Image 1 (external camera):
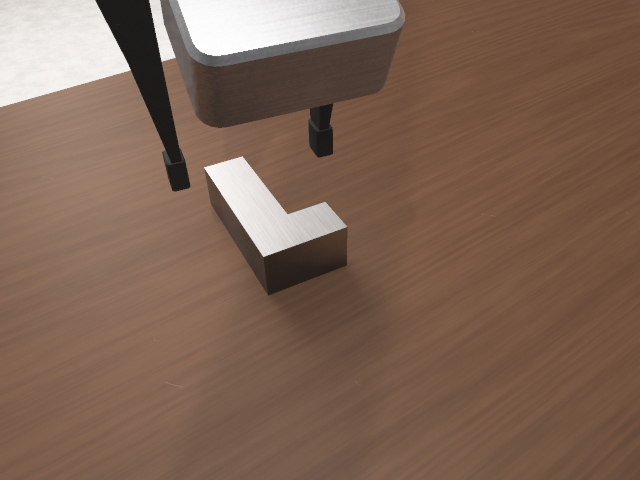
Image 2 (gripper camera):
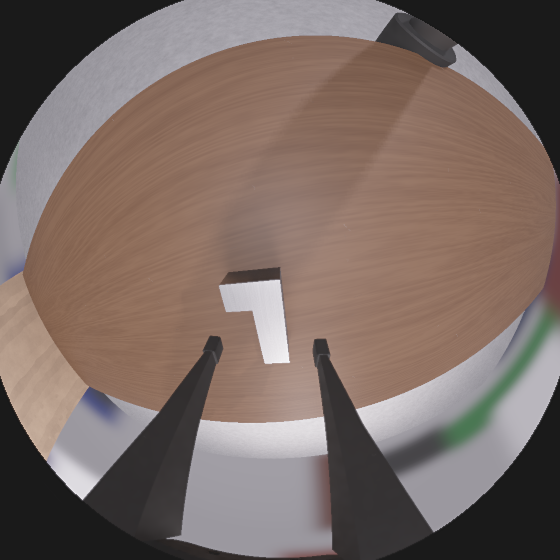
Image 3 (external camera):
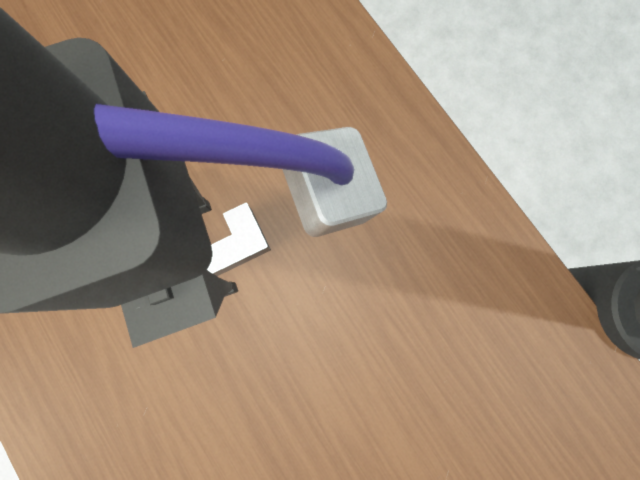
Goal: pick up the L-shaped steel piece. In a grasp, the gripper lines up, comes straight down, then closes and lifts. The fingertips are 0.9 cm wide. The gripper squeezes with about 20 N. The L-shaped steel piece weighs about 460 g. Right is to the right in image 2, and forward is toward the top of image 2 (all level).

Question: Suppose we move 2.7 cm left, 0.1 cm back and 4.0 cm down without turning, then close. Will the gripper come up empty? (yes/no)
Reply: yes

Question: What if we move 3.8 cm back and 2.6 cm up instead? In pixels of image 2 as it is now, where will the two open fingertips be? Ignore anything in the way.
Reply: (224, 402) and (310, 405)
